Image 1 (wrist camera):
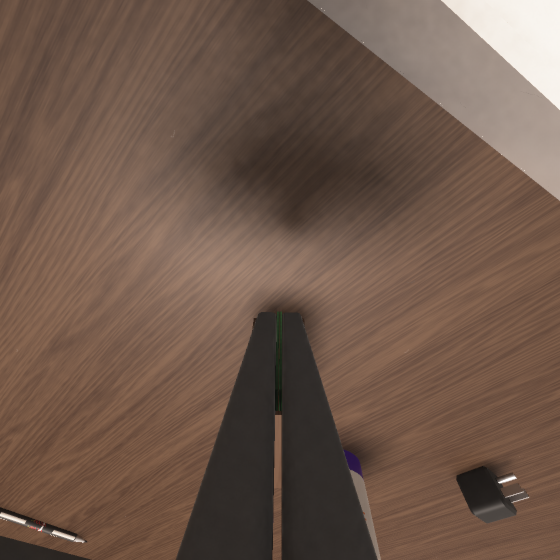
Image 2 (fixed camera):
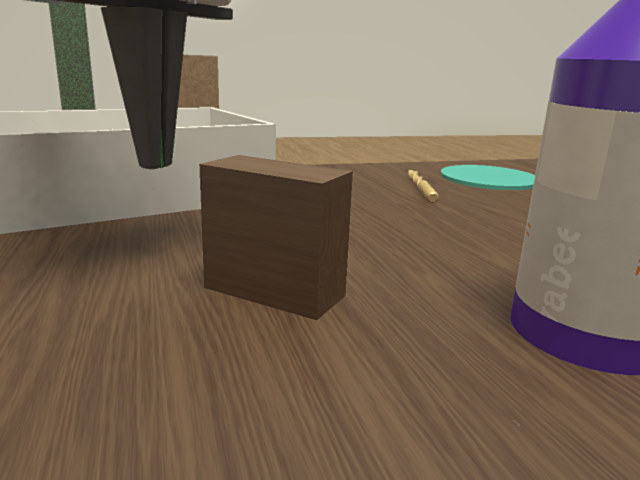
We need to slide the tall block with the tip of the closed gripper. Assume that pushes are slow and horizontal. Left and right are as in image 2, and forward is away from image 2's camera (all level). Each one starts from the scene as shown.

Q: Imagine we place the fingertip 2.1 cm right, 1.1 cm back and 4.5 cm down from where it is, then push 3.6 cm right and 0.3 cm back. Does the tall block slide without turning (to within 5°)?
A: No

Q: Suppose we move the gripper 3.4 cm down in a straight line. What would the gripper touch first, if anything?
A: Nothing

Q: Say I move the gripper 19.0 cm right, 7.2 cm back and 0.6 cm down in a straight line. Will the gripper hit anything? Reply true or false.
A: true
